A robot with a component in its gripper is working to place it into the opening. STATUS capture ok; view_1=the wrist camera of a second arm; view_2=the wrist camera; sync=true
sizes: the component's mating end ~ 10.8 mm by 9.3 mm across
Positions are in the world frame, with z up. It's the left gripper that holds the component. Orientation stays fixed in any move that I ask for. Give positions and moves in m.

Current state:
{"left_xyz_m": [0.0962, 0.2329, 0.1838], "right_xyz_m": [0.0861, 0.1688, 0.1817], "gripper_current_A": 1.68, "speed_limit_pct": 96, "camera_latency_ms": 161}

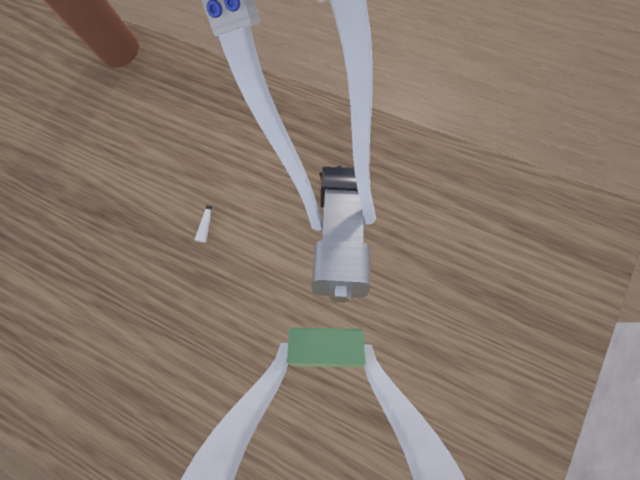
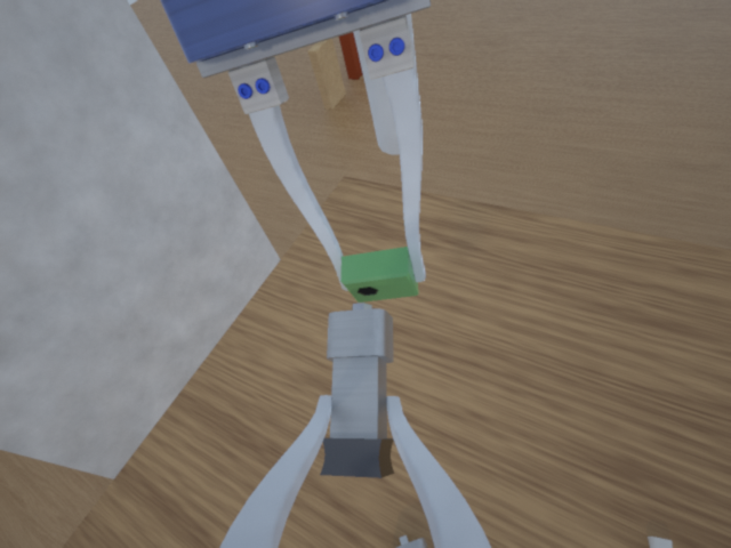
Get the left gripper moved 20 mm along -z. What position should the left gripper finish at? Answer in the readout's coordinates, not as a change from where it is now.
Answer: [0.0962, 0.2329, 0.1638]
